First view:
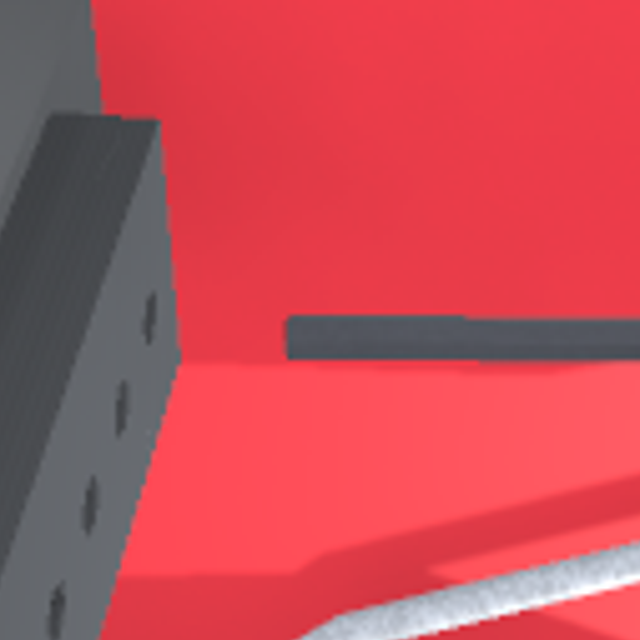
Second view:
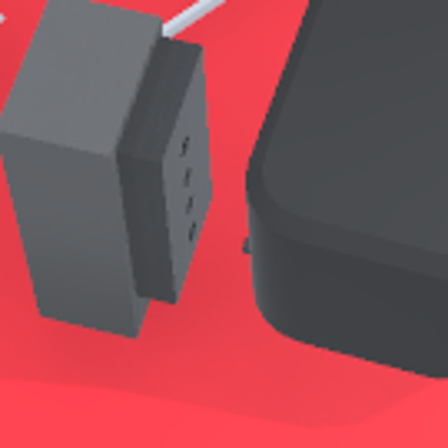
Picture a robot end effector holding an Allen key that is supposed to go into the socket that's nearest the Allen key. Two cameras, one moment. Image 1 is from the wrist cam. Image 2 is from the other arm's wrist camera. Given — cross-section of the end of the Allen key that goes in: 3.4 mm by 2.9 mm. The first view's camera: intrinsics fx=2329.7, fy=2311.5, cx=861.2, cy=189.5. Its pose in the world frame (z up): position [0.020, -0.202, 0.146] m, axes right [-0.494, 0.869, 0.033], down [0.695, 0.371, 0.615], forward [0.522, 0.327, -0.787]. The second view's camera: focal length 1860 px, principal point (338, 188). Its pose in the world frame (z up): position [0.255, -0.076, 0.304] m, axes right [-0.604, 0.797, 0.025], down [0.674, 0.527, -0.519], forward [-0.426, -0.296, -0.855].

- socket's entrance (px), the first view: (150, 318)
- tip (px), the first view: (287, 336)
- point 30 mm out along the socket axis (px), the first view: (578, 344)
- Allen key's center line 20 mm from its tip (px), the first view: (572, 339)
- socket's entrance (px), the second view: (192, 232)
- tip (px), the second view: (244, 244)
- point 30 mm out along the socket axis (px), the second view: (358, 270)
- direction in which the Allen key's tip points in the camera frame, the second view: [-0.98, -0.19, 0.06]
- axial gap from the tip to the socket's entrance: 0.96 cm
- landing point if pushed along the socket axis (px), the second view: (191, 232)
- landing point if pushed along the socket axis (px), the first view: (149, 327)
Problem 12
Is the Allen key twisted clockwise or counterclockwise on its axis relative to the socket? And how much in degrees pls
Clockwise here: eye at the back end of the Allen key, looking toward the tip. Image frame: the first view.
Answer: Unclear from this view: probably between 17° clockwise and 26° counterclockwise. A closer look or another angle would help.
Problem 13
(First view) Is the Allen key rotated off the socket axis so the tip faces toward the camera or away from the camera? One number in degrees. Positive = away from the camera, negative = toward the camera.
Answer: 1
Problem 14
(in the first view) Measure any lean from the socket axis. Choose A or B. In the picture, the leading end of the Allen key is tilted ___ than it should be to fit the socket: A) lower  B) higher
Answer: A
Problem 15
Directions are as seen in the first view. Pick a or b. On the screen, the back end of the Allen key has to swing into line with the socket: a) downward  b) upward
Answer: a
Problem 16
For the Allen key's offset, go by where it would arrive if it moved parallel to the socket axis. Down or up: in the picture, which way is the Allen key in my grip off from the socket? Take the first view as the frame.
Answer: down
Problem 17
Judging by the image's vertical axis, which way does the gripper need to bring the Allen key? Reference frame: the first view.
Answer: Up
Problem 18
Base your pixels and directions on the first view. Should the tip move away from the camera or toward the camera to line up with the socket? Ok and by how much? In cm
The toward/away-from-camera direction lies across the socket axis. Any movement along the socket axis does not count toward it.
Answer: away, 0.02 cm
